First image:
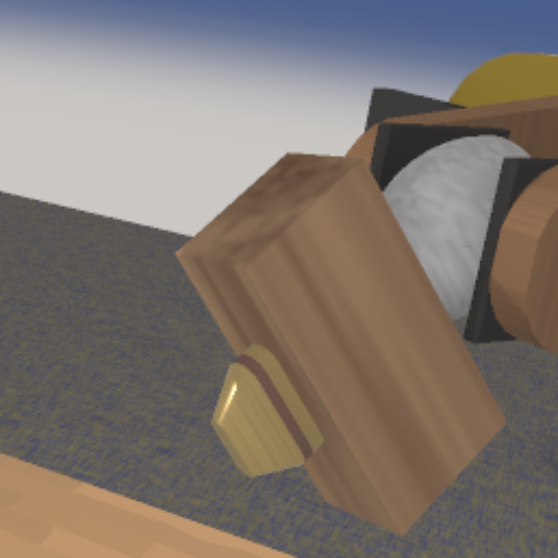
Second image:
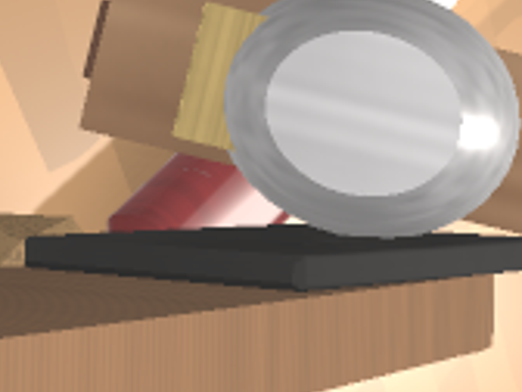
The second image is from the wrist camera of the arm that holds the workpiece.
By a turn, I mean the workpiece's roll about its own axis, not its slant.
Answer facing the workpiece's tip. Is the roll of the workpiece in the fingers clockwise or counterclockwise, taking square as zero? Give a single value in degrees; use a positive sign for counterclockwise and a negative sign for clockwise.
12.5

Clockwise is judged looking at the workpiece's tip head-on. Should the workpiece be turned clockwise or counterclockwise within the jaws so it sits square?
clockwise

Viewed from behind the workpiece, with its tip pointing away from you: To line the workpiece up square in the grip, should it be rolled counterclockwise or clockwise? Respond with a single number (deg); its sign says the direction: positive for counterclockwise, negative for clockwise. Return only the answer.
12.5

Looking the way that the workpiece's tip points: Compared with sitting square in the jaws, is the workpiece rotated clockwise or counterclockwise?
clockwise
